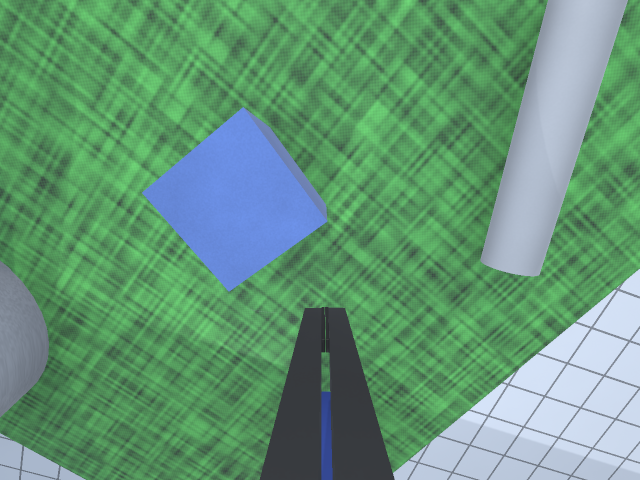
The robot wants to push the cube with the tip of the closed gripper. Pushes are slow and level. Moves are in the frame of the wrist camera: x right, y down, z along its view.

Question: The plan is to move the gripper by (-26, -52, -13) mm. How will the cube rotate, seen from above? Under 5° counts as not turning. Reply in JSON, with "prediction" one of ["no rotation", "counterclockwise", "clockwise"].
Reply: {"prediction": "counterclockwise"}

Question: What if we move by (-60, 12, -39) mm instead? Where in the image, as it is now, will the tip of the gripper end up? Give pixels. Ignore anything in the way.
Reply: (115, 391)

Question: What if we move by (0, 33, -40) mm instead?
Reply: (327, 469)

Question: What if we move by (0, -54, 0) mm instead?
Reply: (324, 185)

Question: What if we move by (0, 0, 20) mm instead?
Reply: (324, 301)
